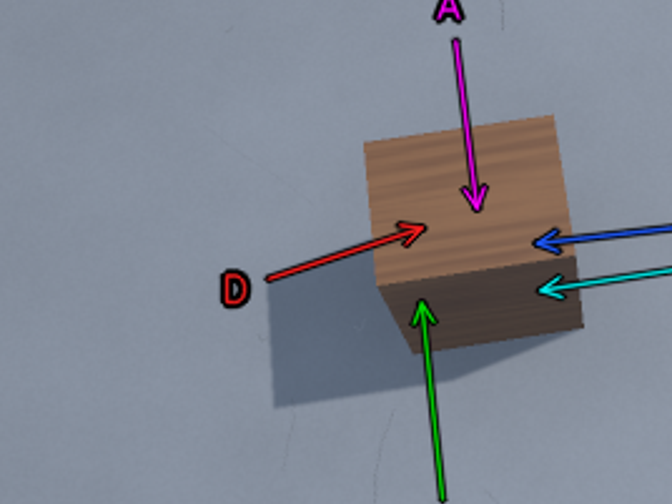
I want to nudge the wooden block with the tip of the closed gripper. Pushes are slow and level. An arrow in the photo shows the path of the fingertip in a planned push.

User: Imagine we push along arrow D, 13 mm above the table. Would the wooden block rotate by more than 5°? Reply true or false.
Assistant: true
